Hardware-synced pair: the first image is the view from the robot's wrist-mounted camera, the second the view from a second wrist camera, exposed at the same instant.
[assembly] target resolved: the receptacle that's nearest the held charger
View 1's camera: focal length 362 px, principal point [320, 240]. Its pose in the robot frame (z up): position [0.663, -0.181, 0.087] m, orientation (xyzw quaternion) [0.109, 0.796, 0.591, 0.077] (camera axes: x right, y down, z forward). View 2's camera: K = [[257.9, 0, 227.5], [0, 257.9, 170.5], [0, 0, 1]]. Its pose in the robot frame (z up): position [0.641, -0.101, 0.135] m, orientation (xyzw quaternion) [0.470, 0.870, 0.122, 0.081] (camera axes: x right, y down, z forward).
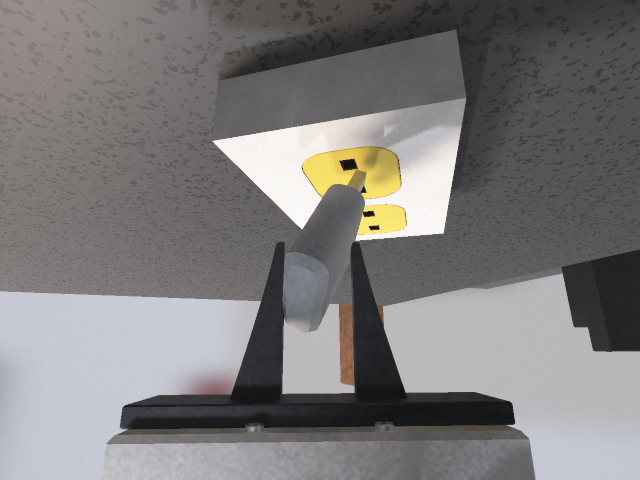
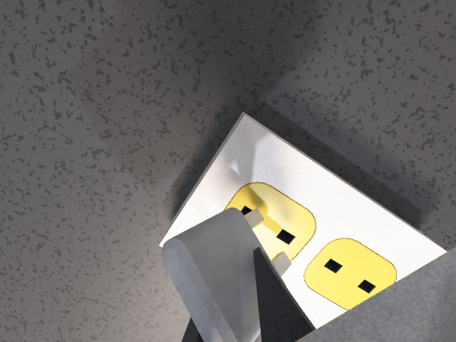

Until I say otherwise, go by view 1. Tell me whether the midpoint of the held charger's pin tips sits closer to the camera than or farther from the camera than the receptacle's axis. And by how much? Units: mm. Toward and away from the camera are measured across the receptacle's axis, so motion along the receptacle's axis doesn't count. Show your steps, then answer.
View 1: leading end at [355, 199], receptacle at [354, 178]
View 2: leading end at [271, 236], receptacle at [267, 225]
Let g be the gap along the axis, d the offset away from view 1's camera, and s the offset to the right in view 1
s ≈ 0.1 mm
In view 1 it looks 8.0 mm out along the axis: 0.9 g + 0.44 d = 8.0
In view 2 it looks 0.7 mm across the axis (right is positive): 0.55 d + 0.84 s = 0.7
Solving: g = 8.3 mm, d = 1.1 mm
So: 1.1 mm farther
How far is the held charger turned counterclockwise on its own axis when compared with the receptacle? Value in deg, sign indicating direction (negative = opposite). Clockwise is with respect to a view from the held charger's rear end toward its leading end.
-16
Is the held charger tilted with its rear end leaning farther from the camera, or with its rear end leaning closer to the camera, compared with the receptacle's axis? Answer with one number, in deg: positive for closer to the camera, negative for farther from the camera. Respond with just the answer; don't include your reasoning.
28
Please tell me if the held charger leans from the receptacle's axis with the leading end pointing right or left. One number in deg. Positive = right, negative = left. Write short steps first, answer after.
Leading end at [355, 199]
50 mm back along its center line: [300, 300]
If it were straight, that would be at [360, 332]
The difference has a component of 53.5 px left
At about 3.1 px/mm, that's 53.5 / 3.1 = 17.3 mm
Its rear end leans asin(17.3 / 50) = 20° that way, so its leading end points right
So: 20
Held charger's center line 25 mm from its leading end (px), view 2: [241, 262]
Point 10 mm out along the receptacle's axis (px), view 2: [270, 236]
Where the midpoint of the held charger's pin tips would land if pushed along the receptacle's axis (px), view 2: [269, 227]
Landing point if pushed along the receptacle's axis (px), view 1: [354, 179]
